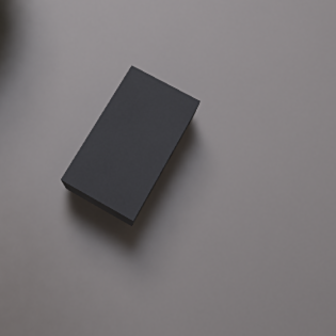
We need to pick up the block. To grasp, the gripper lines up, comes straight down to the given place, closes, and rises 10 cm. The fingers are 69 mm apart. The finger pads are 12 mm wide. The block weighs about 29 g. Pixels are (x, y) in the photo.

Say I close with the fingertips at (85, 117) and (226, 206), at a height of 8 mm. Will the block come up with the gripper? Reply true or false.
true
